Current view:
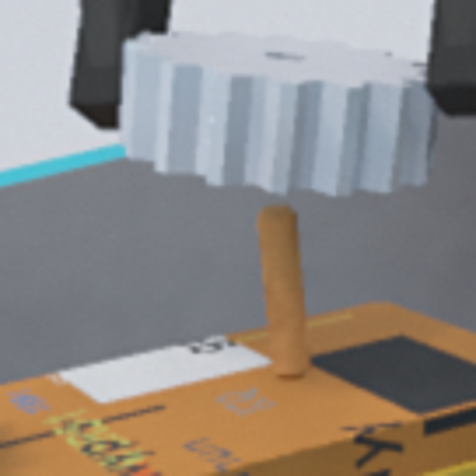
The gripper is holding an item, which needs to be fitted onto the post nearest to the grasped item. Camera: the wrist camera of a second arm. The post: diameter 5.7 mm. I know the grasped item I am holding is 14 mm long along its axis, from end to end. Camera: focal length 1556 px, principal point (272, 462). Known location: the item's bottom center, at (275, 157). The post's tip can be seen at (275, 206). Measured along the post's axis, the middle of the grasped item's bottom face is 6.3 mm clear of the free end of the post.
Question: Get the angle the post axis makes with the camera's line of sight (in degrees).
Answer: 79
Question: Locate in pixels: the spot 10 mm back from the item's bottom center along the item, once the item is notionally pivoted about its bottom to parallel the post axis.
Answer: (268, 86)
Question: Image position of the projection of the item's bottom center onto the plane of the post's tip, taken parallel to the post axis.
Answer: (279, 201)
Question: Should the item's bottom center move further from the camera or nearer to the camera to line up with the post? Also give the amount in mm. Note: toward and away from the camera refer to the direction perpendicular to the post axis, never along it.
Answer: Can't tell exactly from this view: somewhere between 6.0 mm nearer and 6.0 mm further. A closer look or another angle would help.
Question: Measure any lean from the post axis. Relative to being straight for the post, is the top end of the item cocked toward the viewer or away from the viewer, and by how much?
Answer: Toward the viewer, 3°
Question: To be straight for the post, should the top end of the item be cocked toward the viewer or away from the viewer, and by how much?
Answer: Away from the viewer, 3°
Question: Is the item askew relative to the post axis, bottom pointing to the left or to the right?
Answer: left
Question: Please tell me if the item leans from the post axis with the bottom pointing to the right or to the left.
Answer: left
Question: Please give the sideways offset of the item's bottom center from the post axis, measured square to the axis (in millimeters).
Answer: 3.5
